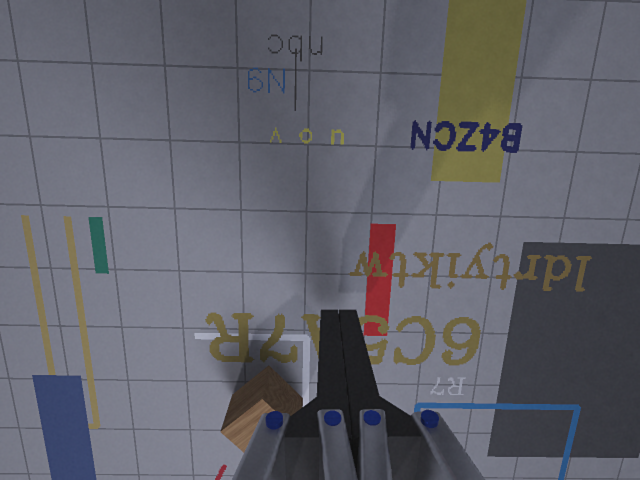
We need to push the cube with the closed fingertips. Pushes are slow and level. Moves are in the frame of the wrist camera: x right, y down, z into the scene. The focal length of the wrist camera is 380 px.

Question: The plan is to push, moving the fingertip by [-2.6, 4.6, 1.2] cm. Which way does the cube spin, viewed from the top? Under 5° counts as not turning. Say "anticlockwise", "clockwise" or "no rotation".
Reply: clockwise

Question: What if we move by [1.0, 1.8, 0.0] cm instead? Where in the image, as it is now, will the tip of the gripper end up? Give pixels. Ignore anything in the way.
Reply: [363, 375]

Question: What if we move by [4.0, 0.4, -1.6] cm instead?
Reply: [448, 352]
